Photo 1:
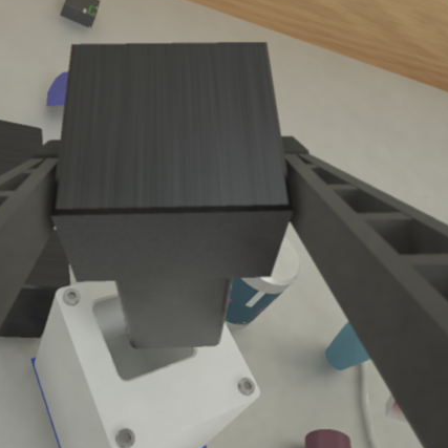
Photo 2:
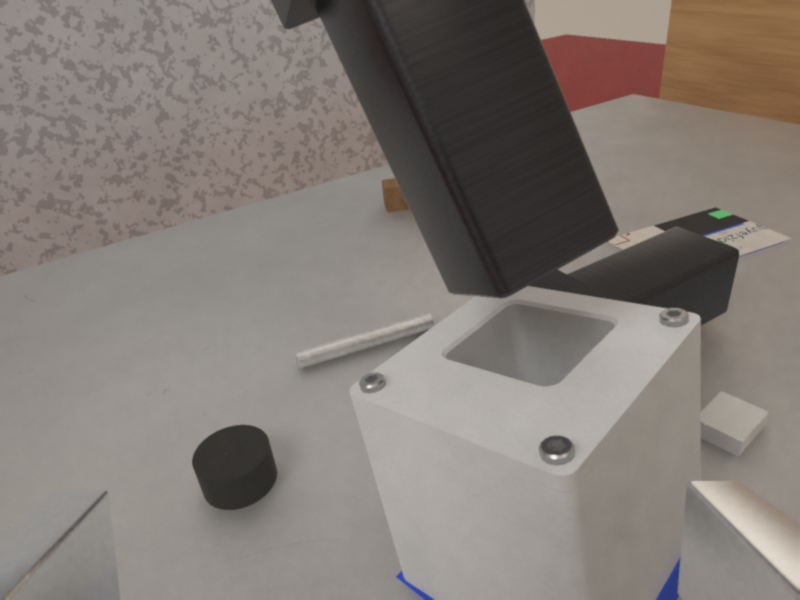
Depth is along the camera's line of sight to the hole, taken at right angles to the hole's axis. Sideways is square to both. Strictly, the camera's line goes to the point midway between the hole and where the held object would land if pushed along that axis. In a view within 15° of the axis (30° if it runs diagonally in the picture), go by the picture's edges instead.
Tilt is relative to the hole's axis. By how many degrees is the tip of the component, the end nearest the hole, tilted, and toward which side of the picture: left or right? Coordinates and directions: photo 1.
12° to the right
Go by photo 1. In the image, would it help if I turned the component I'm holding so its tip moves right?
No
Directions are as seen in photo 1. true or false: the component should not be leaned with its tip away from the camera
true
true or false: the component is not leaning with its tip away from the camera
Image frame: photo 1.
false
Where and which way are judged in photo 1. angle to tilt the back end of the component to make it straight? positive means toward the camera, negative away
-16°
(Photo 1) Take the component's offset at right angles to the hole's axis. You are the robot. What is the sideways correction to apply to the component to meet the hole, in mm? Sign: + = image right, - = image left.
-5.3 mm
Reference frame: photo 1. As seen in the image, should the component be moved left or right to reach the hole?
Left
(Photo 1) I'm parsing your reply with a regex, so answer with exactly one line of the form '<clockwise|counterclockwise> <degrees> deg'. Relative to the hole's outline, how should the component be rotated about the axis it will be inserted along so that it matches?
counterclockwise 24 deg
